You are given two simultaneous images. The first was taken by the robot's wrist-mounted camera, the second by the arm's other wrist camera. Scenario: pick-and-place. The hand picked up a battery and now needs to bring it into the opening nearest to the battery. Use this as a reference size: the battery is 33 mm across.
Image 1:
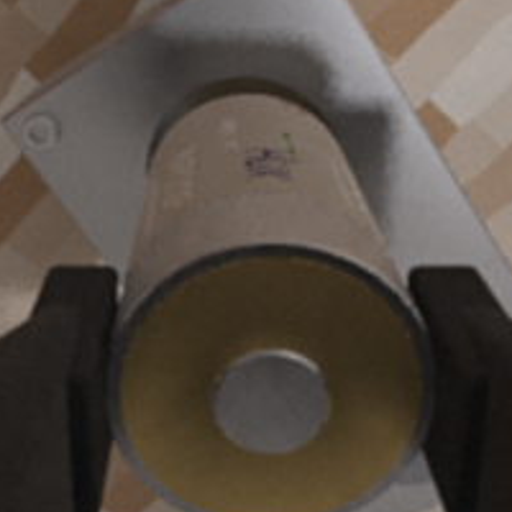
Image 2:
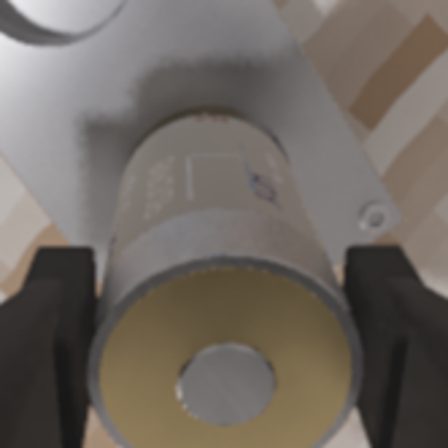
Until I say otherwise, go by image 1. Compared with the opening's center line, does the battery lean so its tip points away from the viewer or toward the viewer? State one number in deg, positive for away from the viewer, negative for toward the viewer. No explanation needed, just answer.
0
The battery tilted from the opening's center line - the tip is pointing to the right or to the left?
left
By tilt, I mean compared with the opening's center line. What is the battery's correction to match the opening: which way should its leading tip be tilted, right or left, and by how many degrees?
Right, 4 degrees
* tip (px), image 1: x=247, y=193
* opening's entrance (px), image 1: x=243, y=173
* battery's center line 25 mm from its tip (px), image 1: x=254, y=253
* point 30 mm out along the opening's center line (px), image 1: x=237, y=240
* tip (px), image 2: x=208, y=200
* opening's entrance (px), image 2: x=208, y=188
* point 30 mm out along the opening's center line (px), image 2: x=226, y=249
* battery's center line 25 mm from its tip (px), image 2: x=213, y=255
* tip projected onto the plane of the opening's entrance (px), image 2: x=203, y=185
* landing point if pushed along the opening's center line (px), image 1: x=249, y=176
